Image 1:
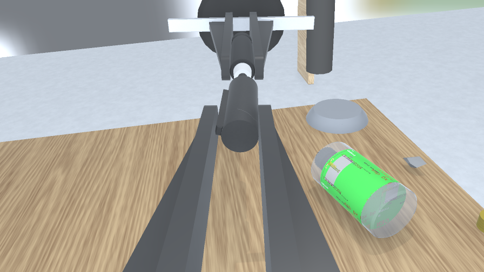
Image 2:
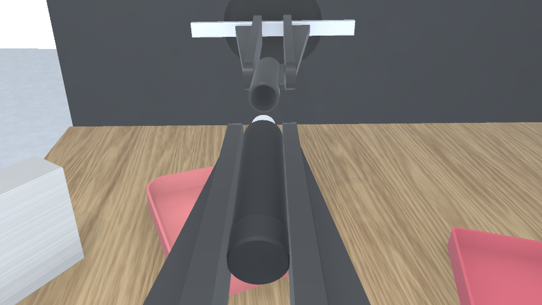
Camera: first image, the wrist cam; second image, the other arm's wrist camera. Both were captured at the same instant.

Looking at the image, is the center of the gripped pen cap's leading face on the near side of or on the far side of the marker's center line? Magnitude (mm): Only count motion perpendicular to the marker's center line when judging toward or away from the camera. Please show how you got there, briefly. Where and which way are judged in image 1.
Image 1: leading end at (243, 89), marker at (242, 81)
Image 2: leading end at (263, 98), marker at (263, 119)
Let g be the gap along the axis, d the offset away from image 1's camera, and s the offset to the right in image 1
s ≈ 0.2 mm
In image 1 it looks 3.3 mm out along the axis: 0.35 g + 0.94 d = 3.3
In image 2 it looks 8.7 mm out along the axis: 0.4 g - 0.91 d - 0.05 s = 8.7
Solving: g = 16.1 mm, d = -2.5 mm
=> Near side, 2.5 mm
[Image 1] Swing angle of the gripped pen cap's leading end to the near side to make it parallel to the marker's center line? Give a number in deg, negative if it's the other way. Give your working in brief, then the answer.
If it were straight, the gripped pen cap would be seen about 22° from end-on
It's seen about 23° from end-on
Its rear end leans 23 - 22 = 1° to the far side, so its leading end points to the near side
=> -1
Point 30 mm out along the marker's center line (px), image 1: (243, 107)
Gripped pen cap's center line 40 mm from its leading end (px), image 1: (240, 133)
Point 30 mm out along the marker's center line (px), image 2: (264, 92)
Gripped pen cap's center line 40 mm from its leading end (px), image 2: (268, 71)
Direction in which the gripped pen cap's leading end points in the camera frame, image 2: [-0.04, 0.46, -0.89]
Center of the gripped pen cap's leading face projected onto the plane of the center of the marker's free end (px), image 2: (263, 113)
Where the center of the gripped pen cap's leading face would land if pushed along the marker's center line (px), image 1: (243, 77)
